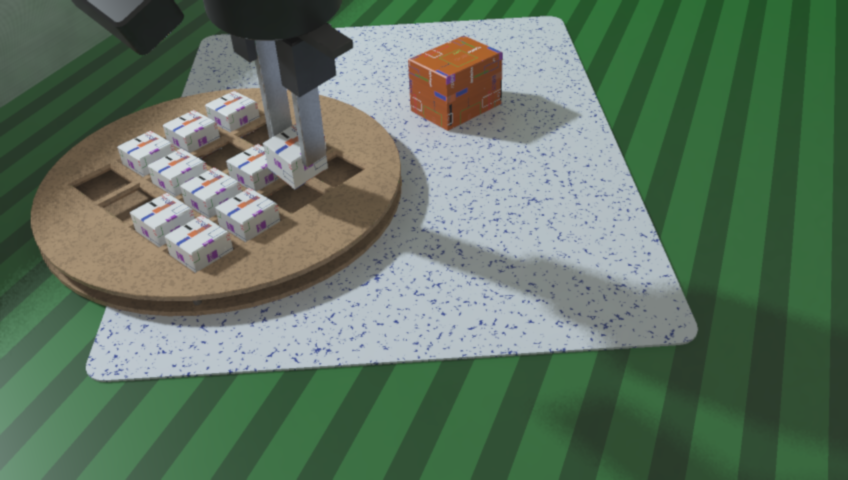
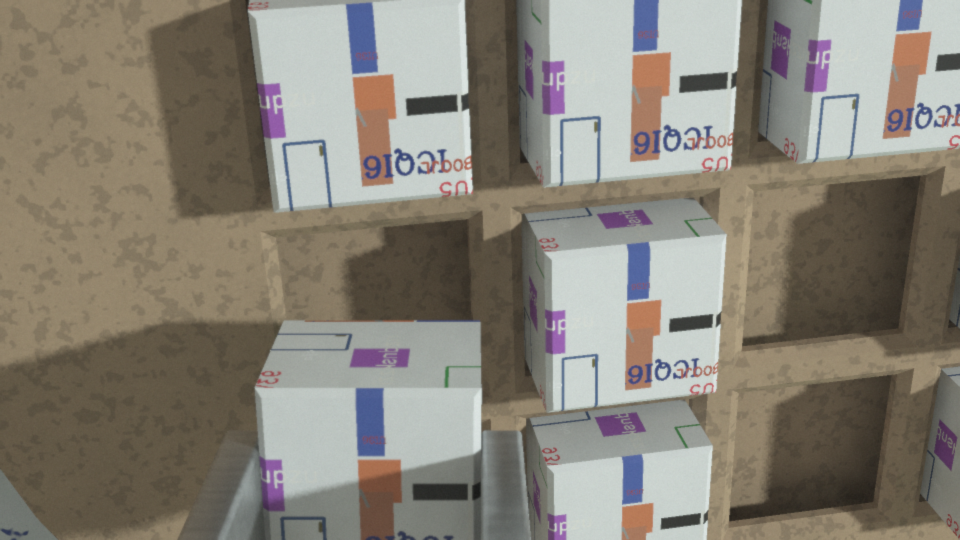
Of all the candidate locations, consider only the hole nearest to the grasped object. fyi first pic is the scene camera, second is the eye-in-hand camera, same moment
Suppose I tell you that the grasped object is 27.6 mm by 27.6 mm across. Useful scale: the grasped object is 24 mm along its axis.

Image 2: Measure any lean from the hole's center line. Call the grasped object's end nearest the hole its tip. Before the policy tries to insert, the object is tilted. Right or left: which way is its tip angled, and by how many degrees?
Right, 8.0 degrees

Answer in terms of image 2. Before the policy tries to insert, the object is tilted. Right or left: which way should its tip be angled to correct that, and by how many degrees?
Left, 8.0 degrees

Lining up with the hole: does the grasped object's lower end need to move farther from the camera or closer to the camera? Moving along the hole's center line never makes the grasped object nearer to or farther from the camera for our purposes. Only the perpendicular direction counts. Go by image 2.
Closer

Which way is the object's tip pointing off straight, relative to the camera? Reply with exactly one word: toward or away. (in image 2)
away

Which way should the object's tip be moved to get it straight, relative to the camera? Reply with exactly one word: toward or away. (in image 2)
toward

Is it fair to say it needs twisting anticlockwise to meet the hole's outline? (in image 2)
Yes

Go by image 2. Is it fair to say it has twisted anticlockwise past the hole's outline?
No

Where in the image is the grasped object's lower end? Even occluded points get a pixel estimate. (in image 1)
(298, 169)

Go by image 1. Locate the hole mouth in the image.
(293, 193)

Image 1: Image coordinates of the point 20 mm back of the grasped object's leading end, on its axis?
(294, 146)

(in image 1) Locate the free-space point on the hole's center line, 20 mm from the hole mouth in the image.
(289, 168)

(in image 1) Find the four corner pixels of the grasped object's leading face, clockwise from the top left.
(270, 169), (300, 150), (325, 169), (295, 189)

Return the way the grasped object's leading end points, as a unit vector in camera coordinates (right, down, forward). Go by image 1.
[0.00, 0.65, 0.76]

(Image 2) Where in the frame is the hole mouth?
(381, 318)

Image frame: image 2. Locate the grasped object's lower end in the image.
(385, 406)

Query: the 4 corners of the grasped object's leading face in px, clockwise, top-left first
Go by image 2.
(291, 324), (473, 324), (473, 484), (301, 484)

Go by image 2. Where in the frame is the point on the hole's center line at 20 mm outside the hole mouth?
(392, 384)

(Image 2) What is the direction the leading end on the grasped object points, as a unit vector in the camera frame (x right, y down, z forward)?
[-0.01, -0.33, 0.94]

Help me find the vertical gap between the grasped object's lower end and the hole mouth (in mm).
16.7 mm

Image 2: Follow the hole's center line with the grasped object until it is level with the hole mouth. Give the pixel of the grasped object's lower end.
(376, 350)

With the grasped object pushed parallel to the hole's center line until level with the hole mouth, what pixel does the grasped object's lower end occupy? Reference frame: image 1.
(301, 190)
